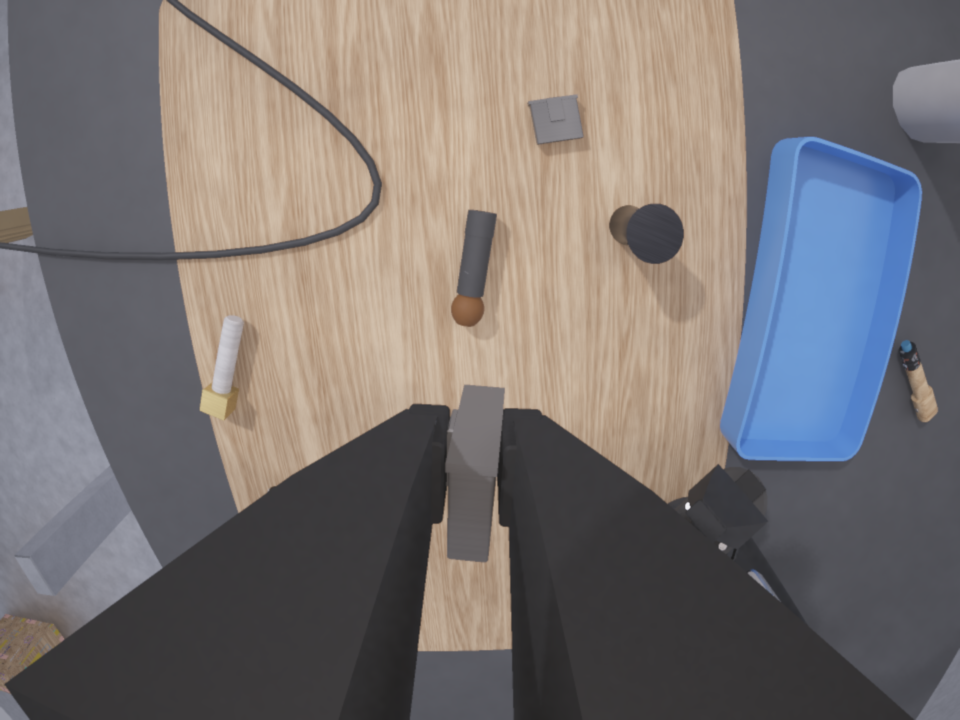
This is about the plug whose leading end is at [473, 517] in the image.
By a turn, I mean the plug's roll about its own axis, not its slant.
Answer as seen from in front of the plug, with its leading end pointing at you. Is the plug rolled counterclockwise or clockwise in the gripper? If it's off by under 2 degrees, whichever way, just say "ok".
counterclockwise
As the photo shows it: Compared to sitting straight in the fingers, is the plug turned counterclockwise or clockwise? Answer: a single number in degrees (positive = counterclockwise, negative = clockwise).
-4
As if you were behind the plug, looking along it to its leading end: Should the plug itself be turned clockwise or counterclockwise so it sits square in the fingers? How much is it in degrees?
counterclockwise, 4 degrees
